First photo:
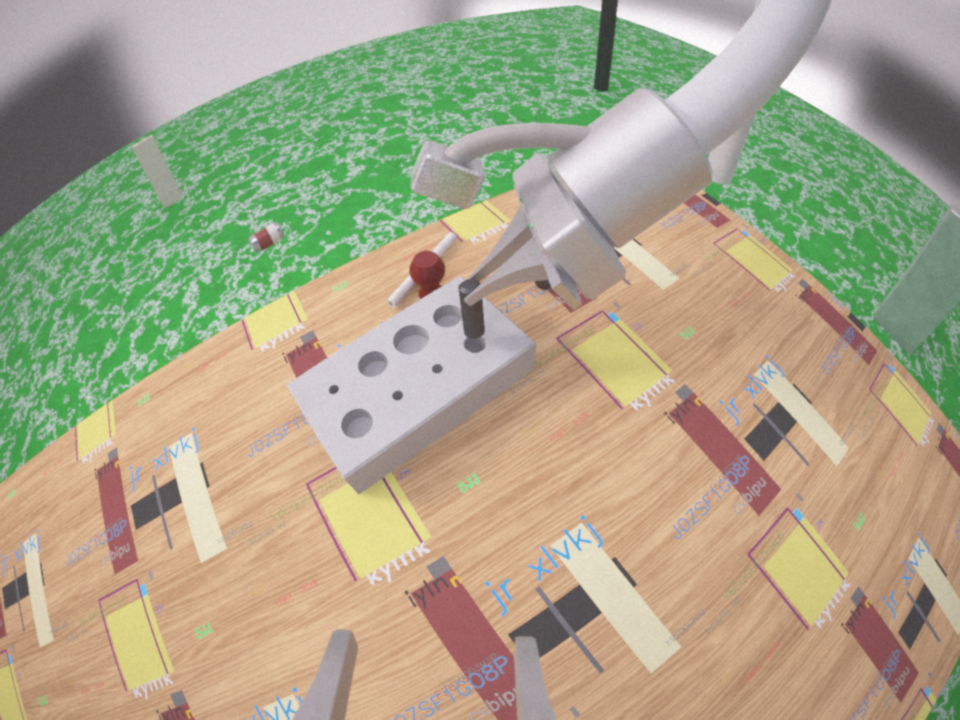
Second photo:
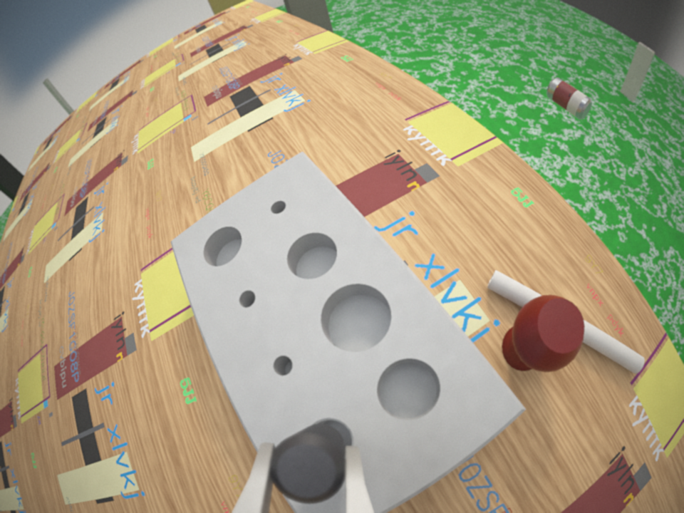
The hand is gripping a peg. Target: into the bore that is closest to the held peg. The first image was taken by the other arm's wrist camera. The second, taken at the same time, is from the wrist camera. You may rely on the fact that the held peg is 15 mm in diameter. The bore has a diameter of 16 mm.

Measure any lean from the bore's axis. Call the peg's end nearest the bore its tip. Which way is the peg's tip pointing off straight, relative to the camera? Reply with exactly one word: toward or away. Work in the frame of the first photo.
toward

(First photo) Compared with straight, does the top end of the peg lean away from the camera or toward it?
away
